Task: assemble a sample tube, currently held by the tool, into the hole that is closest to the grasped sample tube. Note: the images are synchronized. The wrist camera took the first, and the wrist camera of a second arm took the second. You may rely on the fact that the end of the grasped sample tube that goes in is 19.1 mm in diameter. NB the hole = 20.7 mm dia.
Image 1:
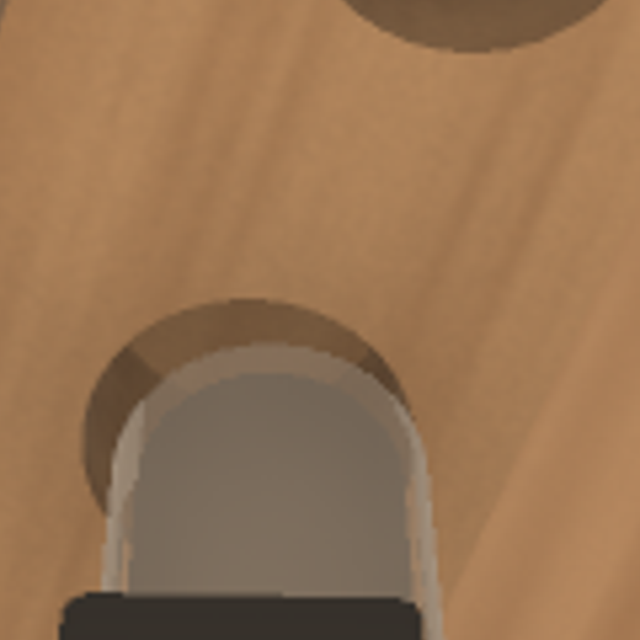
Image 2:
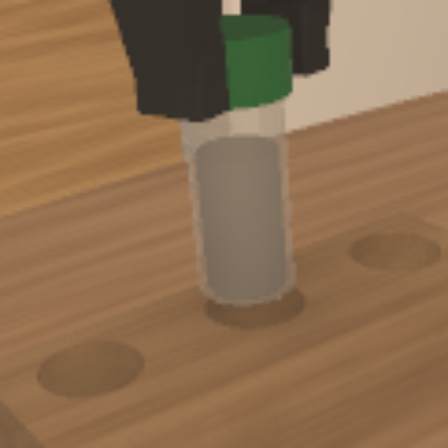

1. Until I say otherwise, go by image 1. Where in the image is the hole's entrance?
(248, 449)
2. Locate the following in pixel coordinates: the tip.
(270, 476)
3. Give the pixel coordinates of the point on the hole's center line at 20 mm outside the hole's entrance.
(246, 634)
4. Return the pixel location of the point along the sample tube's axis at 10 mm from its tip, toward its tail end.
(270, 567)
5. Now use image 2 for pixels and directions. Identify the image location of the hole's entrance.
(255, 304)
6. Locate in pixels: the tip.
(247, 287)
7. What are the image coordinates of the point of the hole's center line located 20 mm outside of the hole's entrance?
(248, 214)
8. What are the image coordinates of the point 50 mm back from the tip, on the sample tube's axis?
(228, 46)
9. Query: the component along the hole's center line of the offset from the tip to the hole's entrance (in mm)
3.7 mm
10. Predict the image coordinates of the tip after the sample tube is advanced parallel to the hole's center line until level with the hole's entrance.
(249, 303)
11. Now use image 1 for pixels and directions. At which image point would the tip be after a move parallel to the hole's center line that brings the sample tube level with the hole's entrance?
(270, 444)
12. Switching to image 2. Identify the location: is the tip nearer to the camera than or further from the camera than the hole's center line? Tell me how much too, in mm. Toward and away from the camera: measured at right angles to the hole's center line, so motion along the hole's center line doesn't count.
Further, 0.6 mm
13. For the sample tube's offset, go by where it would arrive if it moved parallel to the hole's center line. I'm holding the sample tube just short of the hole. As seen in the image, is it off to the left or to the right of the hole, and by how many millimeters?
To the left, 1.3 mm
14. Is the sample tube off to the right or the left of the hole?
It's off to the left.
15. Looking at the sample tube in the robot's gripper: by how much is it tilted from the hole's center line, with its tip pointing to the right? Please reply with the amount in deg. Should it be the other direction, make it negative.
0
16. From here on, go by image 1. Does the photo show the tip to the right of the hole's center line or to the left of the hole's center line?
Right
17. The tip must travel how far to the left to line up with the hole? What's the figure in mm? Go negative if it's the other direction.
1.3
